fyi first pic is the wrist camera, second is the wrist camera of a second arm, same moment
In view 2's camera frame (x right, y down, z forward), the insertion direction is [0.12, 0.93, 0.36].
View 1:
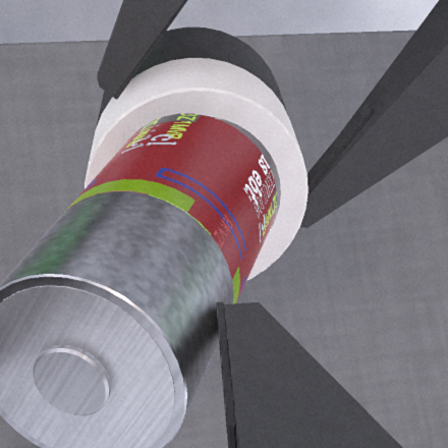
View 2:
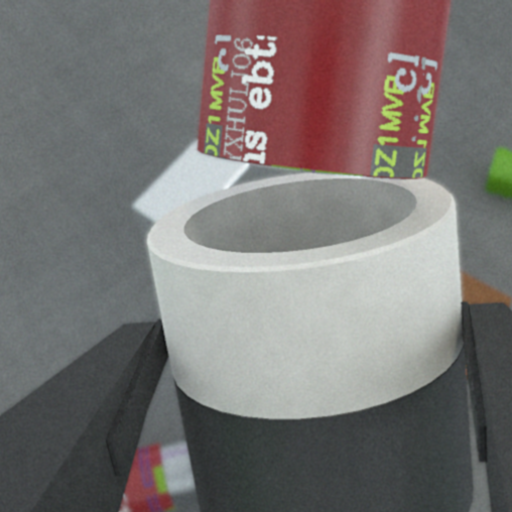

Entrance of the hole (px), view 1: [195, 197]
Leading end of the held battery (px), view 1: [193, 192]
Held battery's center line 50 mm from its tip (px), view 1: [73, 377]
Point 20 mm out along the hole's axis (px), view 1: [198, 252]
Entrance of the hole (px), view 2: [299, 211]
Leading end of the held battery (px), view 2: [311, 165]
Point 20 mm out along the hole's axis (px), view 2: [277, 39]
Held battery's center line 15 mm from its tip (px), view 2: [327, 28]
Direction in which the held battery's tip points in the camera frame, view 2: [-0.11, 0.98, 0.18]
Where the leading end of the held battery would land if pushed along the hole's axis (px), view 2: [317, 216]
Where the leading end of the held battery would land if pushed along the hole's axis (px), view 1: [193, 177]

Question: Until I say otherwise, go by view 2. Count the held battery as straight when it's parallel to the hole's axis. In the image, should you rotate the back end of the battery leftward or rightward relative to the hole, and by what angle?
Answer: Leftward, 14°

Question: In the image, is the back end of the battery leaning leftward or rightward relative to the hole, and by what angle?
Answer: Rightward, 14°

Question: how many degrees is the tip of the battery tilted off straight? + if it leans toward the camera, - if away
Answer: +10°

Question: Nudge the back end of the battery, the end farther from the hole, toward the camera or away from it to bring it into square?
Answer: Toward the camera

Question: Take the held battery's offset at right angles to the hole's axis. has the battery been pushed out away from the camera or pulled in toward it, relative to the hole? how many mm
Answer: pulled in toward the camera, 2.8 mm

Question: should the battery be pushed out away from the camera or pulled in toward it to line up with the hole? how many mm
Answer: pushed out away from the camera, 2.8 mm

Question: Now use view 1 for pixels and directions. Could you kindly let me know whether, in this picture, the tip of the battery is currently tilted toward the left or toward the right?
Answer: The tip is tilted toward the right.

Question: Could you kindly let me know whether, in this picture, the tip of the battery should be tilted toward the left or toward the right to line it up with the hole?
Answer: The tip should be tilted toward the left.
